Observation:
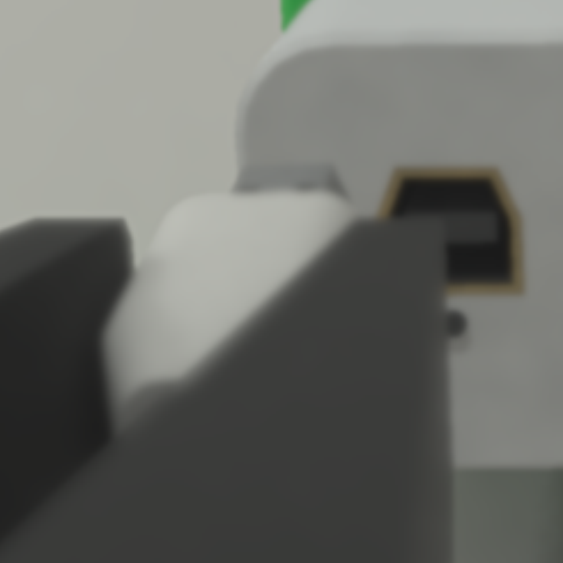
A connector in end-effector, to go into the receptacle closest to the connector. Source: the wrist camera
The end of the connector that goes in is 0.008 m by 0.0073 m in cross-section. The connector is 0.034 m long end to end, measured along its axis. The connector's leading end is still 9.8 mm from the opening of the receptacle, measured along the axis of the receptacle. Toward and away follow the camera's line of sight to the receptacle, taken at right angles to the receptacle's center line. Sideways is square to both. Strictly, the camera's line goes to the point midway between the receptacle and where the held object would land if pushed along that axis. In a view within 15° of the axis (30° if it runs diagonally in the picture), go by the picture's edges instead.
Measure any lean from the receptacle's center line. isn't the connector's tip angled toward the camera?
no
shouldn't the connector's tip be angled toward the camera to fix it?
yes
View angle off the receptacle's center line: 22.7°
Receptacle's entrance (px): (449, 231)
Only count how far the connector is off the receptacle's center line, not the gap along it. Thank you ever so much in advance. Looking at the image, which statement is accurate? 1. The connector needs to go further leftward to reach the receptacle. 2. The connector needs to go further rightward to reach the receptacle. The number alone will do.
2
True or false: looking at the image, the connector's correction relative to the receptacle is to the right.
True
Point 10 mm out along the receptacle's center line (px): (427, 287)
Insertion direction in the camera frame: [0.00, -0.26, 0.97]
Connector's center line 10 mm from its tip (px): (271, 273)
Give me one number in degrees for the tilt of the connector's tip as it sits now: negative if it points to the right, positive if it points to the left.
+4.5°
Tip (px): (290, 217)
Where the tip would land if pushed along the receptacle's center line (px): (321, 166)
